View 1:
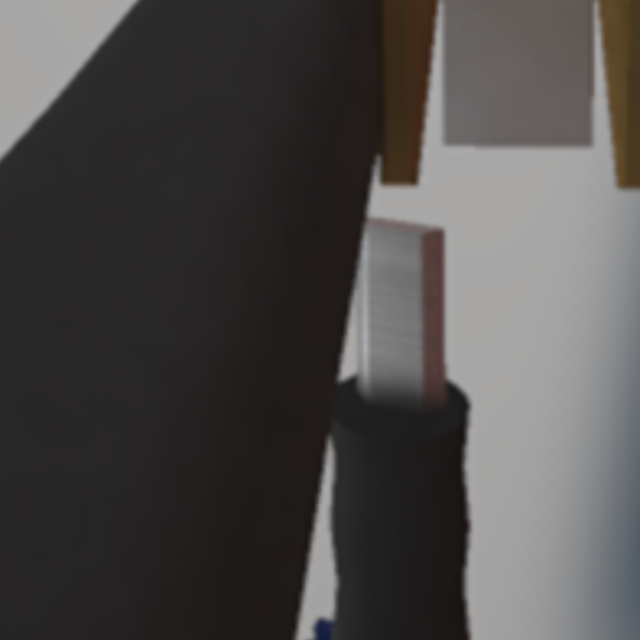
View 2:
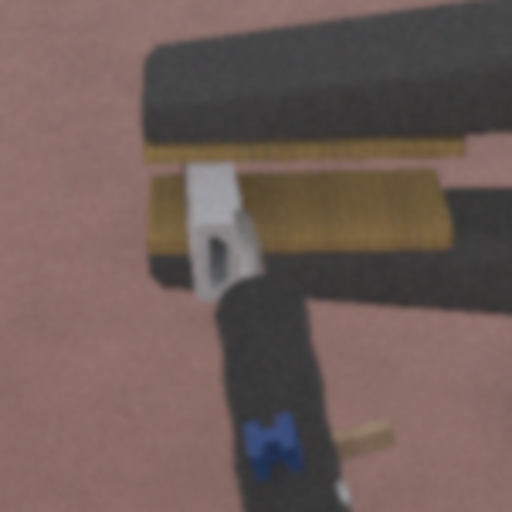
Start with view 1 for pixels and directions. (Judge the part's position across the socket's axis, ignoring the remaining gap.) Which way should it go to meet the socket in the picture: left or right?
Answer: Right

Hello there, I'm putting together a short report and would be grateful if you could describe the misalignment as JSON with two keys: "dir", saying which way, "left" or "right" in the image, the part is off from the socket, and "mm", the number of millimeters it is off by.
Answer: {"dir": "left", "mm": 9.4}

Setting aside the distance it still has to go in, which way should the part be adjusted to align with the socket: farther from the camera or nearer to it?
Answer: Farther

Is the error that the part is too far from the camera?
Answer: No

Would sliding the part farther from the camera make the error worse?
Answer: No
